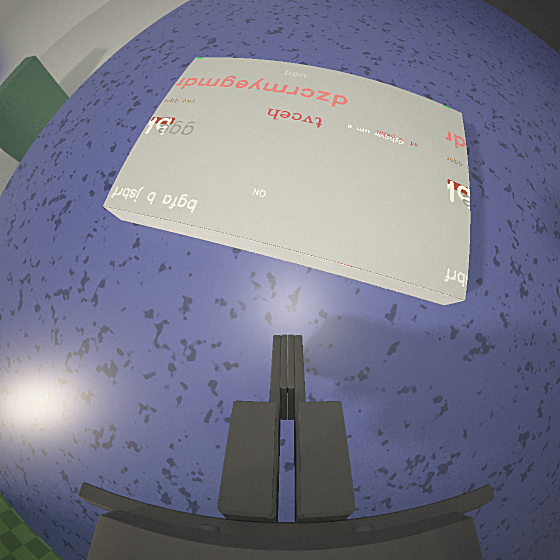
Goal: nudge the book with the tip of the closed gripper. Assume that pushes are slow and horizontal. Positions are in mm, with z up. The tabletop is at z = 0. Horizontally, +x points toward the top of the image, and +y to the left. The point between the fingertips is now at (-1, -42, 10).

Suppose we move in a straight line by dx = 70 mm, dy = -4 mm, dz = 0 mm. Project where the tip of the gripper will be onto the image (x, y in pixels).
(294, 202)

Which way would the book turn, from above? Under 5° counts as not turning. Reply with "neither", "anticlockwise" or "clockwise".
neither
